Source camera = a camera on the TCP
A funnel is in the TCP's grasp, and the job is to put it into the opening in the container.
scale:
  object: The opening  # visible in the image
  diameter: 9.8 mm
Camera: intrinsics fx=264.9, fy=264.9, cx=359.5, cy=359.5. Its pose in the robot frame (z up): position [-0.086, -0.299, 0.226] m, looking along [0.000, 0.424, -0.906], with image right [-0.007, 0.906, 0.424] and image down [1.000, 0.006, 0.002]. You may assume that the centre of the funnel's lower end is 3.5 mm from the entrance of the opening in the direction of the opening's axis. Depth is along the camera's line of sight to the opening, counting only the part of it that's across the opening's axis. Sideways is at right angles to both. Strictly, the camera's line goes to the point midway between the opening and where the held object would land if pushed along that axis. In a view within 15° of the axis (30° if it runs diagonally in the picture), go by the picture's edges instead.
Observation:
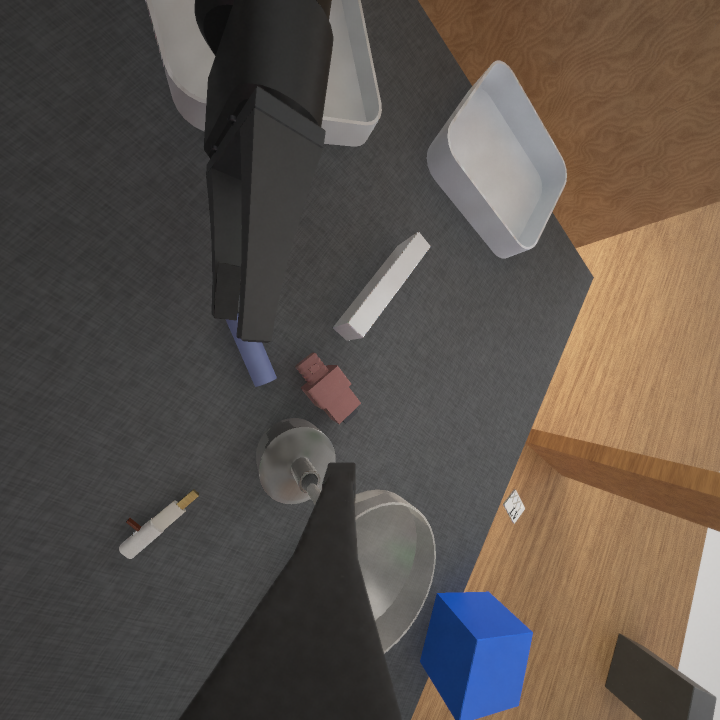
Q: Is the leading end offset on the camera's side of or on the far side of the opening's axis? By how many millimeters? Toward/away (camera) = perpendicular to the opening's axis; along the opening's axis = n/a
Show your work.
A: Leading end at (311, 488), opening at (309, 482)
Gap along the axis ≈ 3.5 mm
Pushed straight in, it lands at (309, 486)
Its miss has a component of 3.3 px away from the camera
Scale that way ≈ 1.58 px/mm
Offset = 3.3 / 1.58 = 2.1 mm
So: Far side, 2.1 mm
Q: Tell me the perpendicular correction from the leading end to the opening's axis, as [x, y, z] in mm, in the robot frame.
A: [-2.4, 0.0, 0.0]
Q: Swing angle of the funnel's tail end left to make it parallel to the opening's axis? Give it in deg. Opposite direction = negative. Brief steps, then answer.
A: Leading end at (311, 488)
50 mm back along its center line: (350, 542)
If it were straight, that would be at (344, 544)
The difference has a component of 7.4 px right
At about 2.76 px/mm, that's 7.4 / 2.76 = 2.7 mm
Its tail end leans asin(2.7 / 50) = 3° that way, so its leading end points left
So: 3
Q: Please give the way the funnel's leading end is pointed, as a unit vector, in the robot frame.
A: [0.00, -0.06, -1.00]
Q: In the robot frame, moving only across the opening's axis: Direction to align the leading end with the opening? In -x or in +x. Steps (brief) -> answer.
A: Move right ≈ 1.1 mm, along [-0.48, 0.88, 0.00]
Move away from the camera ≈ -2.1 mm, along [0.88, 0.48, 0.00]
x: 1.1 × -0.48 + -2.1 × 0.88 = -2.4 mm
So: -x
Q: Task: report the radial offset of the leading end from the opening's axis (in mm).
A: 2.4 mm
